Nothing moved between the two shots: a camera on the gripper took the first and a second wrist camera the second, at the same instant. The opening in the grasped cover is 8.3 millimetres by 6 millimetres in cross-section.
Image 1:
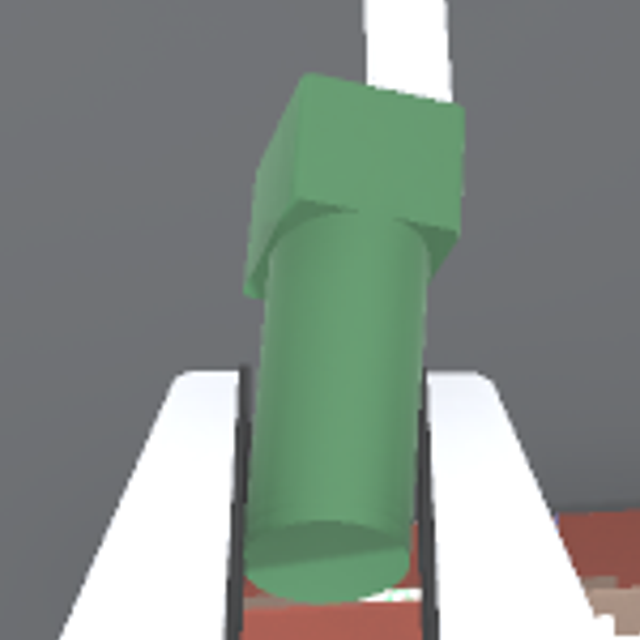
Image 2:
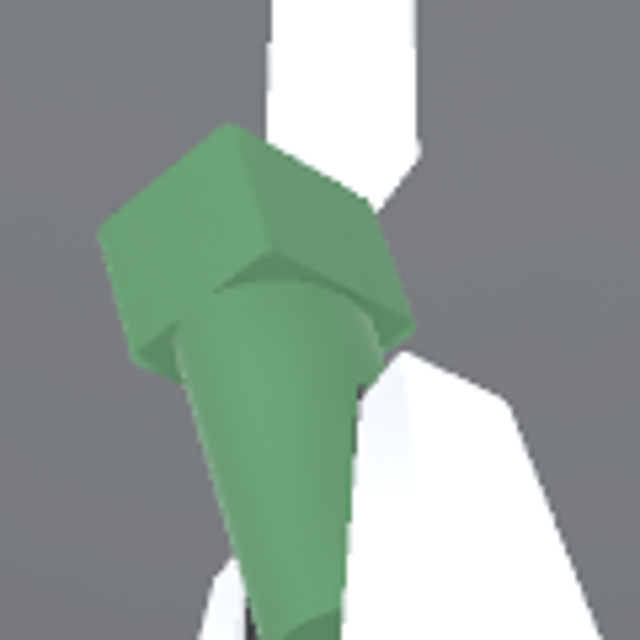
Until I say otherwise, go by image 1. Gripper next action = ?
Tilt the grasped cover's rear end 5° to the right and 21° nearer to the camera, pivoting on its leading end. Roll it 16° anticlockwise, as seen from its rear end. Move the grasped cover 3.5 mm to the right and 5.1 mm further from the camera. Then guide it straight on.

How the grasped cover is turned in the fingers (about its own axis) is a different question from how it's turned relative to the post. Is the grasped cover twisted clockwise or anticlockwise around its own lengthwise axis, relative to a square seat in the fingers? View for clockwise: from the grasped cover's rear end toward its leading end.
Clockwise
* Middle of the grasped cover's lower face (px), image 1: x=357, y=140
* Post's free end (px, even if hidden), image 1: x=410, y=164
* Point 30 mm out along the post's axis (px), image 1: x=424, y=466
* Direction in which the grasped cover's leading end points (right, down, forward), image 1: [0.11, -0.86, 0.49]
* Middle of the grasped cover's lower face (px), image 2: x=234, y=213
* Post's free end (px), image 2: x=340, y=165
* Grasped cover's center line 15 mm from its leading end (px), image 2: x=300, y=418
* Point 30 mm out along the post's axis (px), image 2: x=336, y=512
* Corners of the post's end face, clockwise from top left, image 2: x=312, y=120, x=402, y=164, x=367, y=209, x=279, y=165
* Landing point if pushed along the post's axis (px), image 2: x=237, y=174
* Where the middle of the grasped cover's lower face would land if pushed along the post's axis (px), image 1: x=357, y=106

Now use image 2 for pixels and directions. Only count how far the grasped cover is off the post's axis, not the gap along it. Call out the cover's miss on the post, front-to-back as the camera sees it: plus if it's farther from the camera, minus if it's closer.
+0.9 mm

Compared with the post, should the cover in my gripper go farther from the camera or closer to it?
It should go closer to the camera.
